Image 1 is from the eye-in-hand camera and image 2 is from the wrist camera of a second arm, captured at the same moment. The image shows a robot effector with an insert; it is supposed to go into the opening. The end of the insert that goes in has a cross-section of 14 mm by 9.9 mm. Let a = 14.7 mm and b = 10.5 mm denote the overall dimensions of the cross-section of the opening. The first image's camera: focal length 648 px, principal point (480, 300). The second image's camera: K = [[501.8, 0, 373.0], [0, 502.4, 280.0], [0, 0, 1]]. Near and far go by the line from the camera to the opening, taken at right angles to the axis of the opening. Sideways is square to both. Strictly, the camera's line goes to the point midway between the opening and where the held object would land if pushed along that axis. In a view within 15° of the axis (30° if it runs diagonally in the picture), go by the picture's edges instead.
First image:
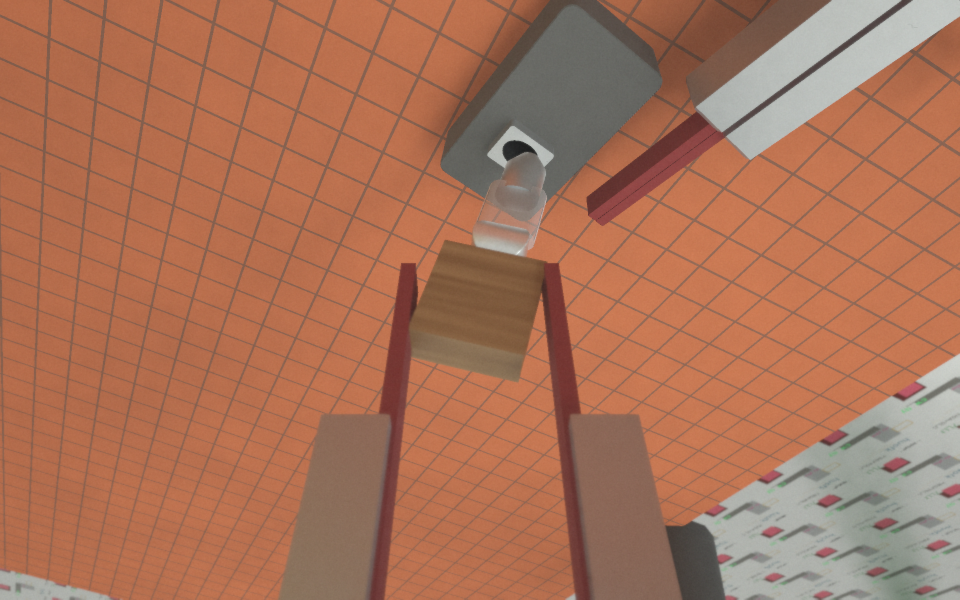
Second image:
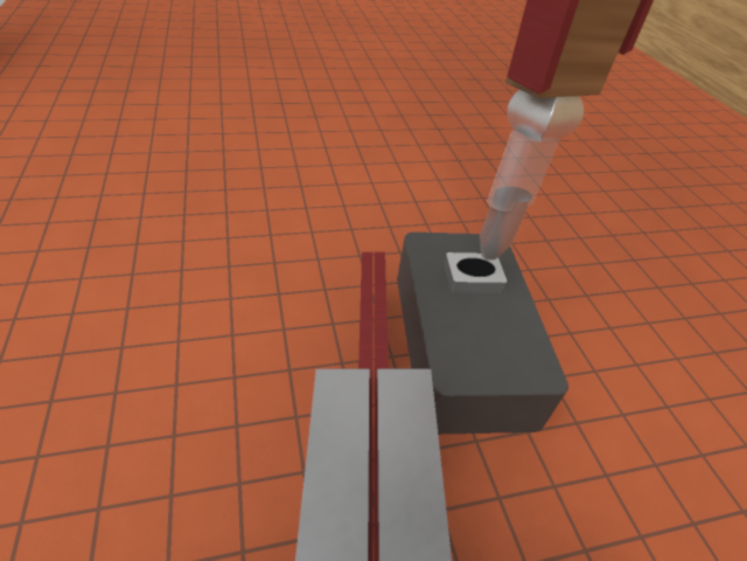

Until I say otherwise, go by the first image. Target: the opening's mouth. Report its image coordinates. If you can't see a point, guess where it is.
(520, 155)

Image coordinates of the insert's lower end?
(529, 158)

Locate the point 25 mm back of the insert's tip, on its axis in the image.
(515, 201)

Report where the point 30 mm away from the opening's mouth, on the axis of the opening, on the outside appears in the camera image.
(517, 202)

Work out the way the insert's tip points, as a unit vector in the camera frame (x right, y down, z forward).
[0.23, -0.70, 0.68]

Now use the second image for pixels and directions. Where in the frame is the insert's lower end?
(489, 256)

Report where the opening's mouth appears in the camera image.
(476, 267)

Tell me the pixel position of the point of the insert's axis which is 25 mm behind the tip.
(515, 189)

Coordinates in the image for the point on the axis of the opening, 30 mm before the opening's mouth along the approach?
(498, 199)

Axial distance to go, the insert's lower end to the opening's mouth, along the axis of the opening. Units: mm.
11.2 mm

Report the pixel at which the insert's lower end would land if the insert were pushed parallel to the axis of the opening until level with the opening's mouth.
(481, 279)

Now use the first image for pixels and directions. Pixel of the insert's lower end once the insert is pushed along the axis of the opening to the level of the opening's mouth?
(530, 142)

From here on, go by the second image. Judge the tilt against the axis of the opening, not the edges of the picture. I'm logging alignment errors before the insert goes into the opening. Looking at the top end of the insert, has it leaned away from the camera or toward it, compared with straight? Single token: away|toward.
away

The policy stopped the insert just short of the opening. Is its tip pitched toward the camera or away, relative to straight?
Its tip is pitched toward the camera.

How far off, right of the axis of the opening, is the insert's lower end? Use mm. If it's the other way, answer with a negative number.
3.3

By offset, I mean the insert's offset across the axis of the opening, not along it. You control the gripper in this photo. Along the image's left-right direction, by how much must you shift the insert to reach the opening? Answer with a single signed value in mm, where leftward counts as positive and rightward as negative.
+3.3 mm

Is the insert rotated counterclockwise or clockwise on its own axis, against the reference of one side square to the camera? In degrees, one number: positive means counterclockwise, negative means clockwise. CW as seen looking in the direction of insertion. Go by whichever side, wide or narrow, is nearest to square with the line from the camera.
-31.4

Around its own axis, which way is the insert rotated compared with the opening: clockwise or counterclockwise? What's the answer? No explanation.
Counterclockwise

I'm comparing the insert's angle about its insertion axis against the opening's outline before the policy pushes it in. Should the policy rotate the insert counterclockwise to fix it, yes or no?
No.

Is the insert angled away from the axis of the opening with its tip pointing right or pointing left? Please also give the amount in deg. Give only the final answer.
1.7° left

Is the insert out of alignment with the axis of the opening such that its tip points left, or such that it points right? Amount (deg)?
1.7° left

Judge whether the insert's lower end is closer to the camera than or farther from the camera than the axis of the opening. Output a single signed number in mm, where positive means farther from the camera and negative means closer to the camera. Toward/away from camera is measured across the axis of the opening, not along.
-5.6

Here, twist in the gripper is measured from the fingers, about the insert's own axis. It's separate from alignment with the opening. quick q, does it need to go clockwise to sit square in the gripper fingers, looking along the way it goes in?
no

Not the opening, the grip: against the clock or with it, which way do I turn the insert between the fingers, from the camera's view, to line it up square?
against

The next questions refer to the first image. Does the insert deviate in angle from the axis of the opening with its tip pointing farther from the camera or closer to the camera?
Closer

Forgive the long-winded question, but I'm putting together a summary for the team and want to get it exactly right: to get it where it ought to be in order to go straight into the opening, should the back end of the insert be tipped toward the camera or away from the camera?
Toward
